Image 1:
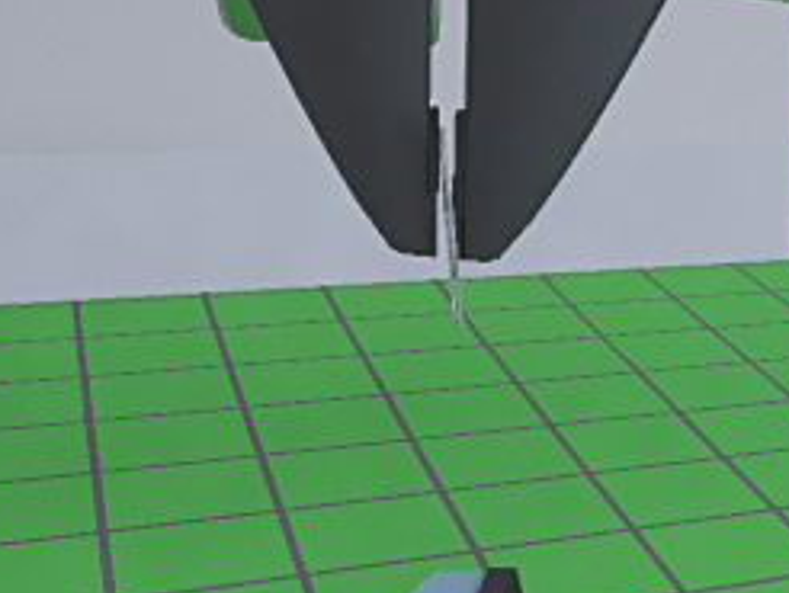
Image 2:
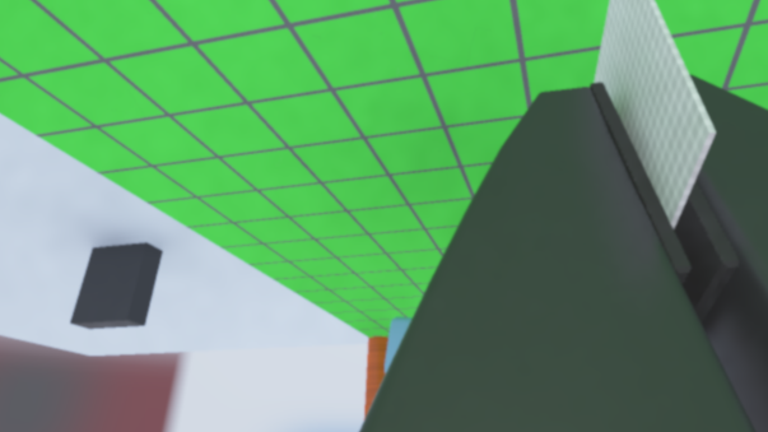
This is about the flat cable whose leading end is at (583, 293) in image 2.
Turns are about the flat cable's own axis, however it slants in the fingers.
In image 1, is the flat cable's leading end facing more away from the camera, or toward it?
Toward
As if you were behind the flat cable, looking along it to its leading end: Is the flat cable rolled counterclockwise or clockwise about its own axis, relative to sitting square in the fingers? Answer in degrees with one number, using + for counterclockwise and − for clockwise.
-6.4
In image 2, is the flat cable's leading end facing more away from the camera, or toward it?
Away
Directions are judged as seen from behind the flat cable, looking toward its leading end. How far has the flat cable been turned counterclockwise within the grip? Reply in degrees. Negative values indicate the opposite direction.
-6.4
